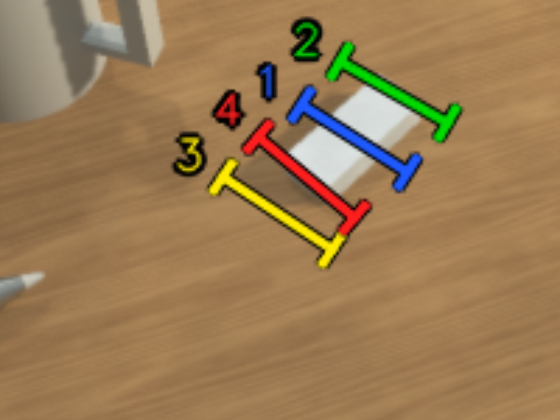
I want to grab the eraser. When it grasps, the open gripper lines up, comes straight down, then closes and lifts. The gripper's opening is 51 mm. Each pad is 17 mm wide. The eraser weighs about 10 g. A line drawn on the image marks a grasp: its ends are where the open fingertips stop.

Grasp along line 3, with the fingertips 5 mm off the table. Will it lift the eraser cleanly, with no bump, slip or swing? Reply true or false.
false
